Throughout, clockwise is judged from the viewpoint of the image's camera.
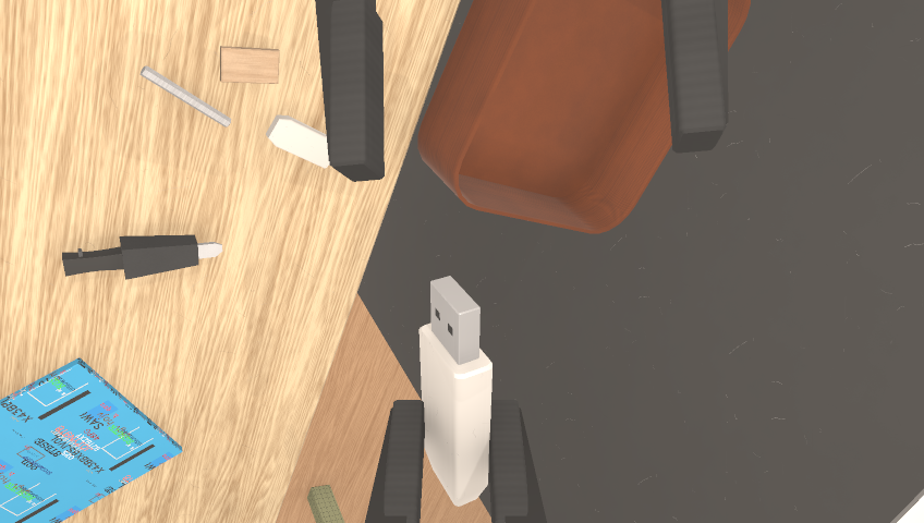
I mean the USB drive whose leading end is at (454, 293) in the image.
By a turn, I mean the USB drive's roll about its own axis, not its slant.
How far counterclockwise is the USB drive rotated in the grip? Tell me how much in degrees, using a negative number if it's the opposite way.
27
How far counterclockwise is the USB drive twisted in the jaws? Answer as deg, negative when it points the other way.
27
